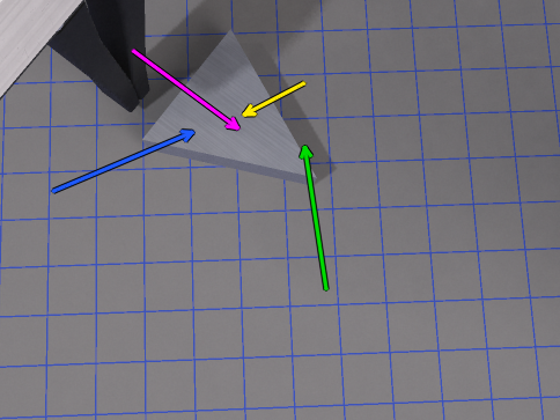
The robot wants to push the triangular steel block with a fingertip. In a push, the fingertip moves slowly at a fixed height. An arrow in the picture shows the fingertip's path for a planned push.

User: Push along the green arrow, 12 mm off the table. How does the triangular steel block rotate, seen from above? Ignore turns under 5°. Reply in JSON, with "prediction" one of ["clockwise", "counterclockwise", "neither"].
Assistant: {"prediction": "counterclockwise"}
